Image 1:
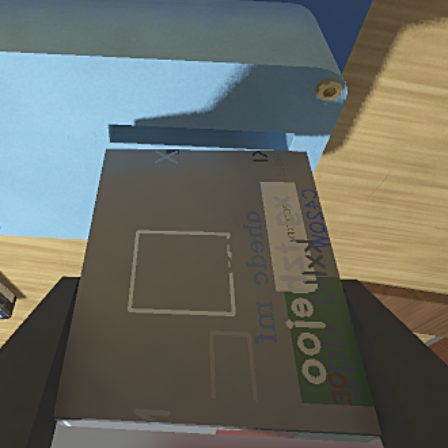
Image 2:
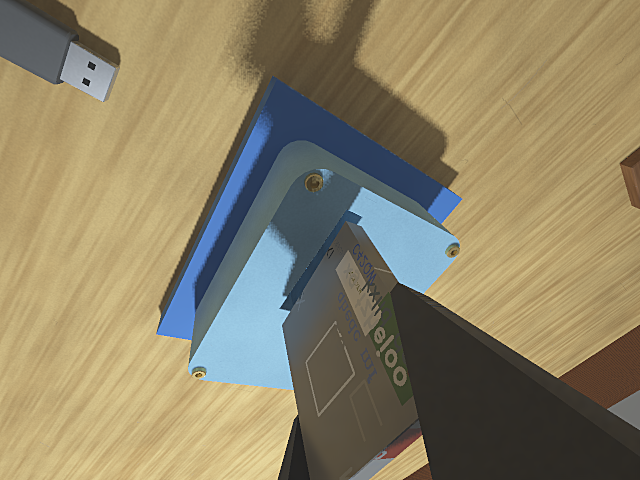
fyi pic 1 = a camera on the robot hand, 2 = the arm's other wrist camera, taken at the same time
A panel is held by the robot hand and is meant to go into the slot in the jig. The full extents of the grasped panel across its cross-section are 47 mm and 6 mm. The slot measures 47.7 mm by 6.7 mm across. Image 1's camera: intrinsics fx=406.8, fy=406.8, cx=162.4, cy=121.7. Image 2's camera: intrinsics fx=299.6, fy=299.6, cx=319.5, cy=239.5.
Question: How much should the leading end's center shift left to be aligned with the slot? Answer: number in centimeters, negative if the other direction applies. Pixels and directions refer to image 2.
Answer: -0.16
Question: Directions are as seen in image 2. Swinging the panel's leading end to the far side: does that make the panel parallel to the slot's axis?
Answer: Yes
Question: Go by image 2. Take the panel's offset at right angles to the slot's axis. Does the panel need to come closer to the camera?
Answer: No.
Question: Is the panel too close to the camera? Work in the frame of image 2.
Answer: Yes.
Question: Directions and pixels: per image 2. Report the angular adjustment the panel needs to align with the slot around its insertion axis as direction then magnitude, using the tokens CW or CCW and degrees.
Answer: CW 4
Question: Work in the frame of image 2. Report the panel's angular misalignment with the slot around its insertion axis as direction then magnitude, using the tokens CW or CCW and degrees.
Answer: CCW 4
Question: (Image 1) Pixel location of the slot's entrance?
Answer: [200, 138]
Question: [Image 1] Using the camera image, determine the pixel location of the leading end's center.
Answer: [204, 157]
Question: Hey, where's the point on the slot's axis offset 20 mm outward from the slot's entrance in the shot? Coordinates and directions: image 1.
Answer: [203, 202]
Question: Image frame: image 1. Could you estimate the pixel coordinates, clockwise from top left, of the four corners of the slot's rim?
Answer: [108, 124], [295, 133], [288, 151], [110, 142]
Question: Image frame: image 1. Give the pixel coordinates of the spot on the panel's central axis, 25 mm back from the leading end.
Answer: [207, 254]
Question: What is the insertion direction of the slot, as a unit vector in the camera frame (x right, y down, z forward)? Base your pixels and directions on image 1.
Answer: [0.04, -0.69, 0.72]
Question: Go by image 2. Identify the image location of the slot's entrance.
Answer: [318, 265]
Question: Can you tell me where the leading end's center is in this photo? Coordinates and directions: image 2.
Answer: [318, 279]
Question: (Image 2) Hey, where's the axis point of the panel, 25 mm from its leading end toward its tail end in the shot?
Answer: [340, 341]
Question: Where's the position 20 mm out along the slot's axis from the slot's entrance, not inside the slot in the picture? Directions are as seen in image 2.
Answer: [332, 305]
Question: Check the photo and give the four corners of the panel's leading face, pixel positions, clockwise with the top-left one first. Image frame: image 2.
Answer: [345, 220], [361, 226], [296, 326], [281, 324]
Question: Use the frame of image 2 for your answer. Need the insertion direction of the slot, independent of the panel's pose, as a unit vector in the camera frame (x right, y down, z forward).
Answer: [-0.23, -0.55, 0.80]
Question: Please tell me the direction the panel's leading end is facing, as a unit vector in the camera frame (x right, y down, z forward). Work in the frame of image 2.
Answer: [-0.24, -0.57, 0.79]
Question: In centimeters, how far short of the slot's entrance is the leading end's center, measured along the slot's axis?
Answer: 0.89 cm
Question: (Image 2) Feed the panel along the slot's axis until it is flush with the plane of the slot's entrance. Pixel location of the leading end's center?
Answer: [312, 263]
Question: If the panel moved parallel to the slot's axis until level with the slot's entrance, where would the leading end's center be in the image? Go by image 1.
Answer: [202, 131]
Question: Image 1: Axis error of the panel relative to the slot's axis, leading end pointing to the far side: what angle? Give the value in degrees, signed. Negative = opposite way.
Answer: -1
